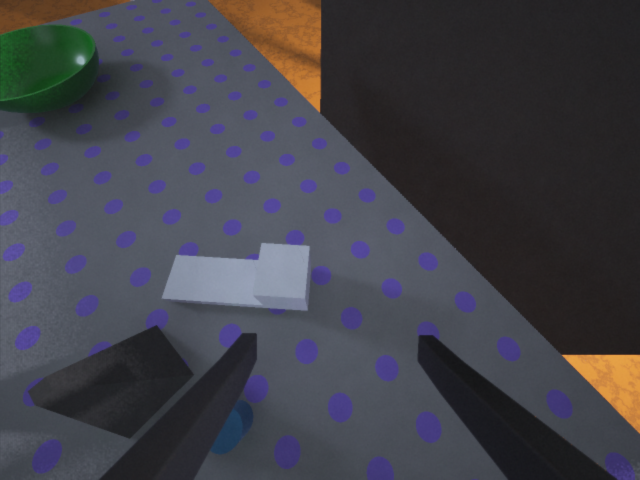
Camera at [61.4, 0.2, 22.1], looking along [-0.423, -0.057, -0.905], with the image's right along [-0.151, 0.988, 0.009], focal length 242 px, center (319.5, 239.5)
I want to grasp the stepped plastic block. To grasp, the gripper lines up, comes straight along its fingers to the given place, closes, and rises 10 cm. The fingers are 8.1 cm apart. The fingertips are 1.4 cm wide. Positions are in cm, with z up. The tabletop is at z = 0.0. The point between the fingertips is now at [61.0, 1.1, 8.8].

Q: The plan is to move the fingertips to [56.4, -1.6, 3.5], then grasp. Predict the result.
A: It's held firmly, and lifts cleanly.

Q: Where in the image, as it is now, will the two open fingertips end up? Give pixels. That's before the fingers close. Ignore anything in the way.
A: [254, 279] and [357, 281]

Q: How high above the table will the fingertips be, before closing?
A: 3.5 cm

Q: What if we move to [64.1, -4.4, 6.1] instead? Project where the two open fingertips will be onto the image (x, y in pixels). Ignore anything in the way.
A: [157, 392] and [301, 393]

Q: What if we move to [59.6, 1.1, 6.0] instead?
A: [272, 324] and [400, 326]

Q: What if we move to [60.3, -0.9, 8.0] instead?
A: [228, 328] and [376, 329]

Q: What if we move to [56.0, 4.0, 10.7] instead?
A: [328, 249] and [486, 251]

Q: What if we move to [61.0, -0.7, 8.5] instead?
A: [224, 341] and [380, 343]

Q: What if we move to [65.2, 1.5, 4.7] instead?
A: [260, 428] and [399, 430]

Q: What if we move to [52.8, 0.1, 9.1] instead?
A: [273, 204] and [400, 206]

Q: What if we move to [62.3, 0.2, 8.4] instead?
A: [234, 372] and [397, 374]
